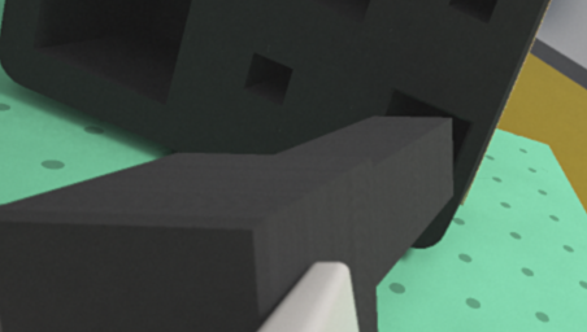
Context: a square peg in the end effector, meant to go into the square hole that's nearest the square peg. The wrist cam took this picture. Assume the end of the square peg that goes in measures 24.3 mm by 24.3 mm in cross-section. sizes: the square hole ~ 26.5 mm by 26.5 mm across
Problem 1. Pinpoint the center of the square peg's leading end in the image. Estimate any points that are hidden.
(414, 155)

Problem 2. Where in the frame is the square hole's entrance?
(418, 143)

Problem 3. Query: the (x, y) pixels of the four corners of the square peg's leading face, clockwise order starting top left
(377, 118), (449, 120), (451, 192), (379, 190)

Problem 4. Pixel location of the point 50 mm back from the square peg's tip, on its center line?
(348, 202)

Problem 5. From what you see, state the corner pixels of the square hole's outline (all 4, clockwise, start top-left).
(393, 90), (470, 123), (441, 193), (367, 162)

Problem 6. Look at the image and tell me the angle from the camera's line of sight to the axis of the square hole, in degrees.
23.6 degrees

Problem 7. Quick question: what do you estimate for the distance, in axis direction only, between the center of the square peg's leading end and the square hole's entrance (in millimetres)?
10.1 mm

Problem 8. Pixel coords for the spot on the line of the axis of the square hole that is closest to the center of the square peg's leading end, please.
(409, 153)

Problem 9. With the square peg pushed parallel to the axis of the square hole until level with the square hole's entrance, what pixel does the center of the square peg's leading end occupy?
(423, 145)

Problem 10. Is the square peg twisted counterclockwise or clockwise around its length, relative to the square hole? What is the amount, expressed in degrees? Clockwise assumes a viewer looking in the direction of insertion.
counterclockwise, 23.4 degrees

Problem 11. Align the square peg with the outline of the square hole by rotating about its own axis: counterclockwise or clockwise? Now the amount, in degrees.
clockwise, 23.4 degrees

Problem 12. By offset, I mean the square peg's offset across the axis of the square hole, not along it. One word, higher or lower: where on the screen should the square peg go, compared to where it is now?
higher

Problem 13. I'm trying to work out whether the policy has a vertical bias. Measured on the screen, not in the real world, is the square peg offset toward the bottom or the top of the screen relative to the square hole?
Bottom

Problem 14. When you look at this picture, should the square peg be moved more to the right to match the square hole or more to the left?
left

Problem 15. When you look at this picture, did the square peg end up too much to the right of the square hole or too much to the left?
right

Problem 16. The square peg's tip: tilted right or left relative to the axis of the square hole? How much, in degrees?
right, 0.6 degrees

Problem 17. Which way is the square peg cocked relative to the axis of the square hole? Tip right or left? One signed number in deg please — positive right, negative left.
+0.6

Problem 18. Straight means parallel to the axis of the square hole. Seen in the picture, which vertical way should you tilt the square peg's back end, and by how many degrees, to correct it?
Down, 6.6°

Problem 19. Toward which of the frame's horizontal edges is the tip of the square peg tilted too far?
Toward the bottom edge
